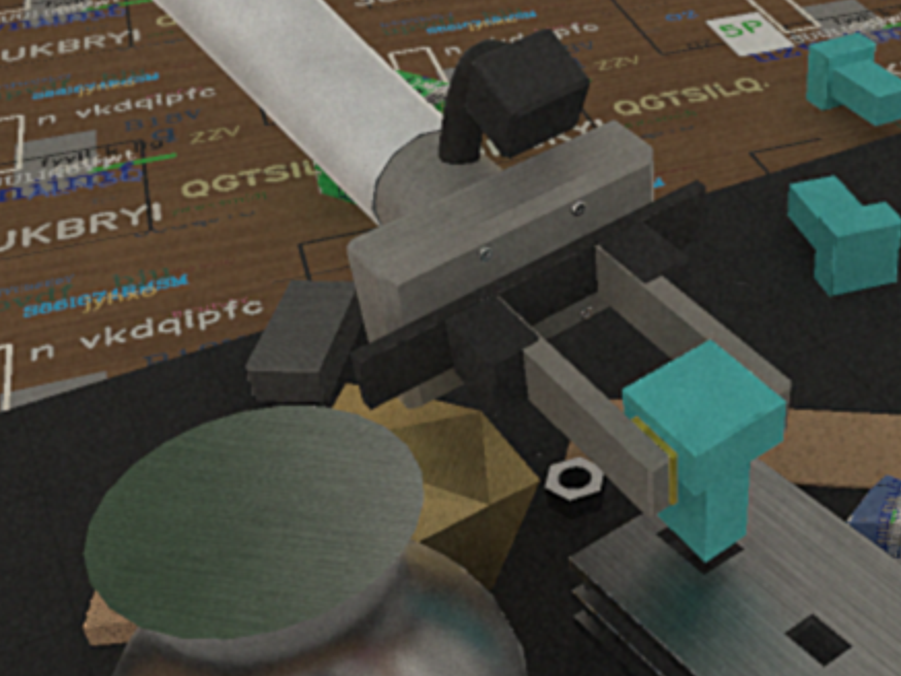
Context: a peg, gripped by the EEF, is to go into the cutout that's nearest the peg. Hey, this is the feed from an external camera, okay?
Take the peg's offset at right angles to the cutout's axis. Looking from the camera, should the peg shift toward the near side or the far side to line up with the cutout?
Far side
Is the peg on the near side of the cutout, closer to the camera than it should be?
Yes
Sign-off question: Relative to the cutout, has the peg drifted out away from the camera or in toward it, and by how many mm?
In toward the camera, 3 mm
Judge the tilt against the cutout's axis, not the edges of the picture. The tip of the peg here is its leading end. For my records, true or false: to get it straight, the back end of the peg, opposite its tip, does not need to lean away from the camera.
False
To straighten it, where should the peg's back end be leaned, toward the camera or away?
It should be leaned away from the camera.
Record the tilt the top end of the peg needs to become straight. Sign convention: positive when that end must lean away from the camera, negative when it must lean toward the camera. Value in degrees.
7°
